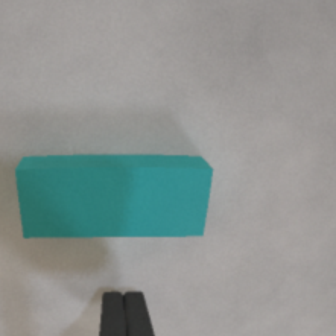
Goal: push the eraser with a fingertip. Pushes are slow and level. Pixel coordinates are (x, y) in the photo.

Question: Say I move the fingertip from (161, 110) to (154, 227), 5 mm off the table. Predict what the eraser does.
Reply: It slides, and turns clockwise by about 55° (seen from above).
